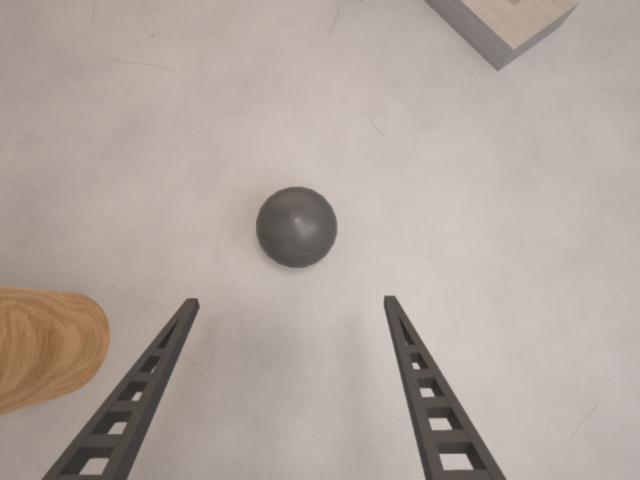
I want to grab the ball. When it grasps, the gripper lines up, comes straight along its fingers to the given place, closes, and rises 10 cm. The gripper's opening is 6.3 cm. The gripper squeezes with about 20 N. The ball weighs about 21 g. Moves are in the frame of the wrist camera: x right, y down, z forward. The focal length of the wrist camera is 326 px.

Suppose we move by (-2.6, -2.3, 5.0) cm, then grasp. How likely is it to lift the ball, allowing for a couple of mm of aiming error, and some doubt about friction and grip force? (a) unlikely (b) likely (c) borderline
a

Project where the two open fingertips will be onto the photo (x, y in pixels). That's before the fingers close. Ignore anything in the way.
(184, 236) and (312, 234)

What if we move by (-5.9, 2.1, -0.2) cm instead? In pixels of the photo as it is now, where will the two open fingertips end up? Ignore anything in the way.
(21, 366) and (209, 363)

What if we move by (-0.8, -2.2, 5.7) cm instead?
(224, 238) and (347, 237)

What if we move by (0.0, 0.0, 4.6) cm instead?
(234, 284) and (365, 282)

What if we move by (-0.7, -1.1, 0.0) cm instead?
(177, 269) and (362, 267)

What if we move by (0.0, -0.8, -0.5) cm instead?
(193, 279) and (386, 276)

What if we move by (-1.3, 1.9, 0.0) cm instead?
(161, 357) and (346, 355)

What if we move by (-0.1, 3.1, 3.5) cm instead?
(225, 355) and (366, 354)
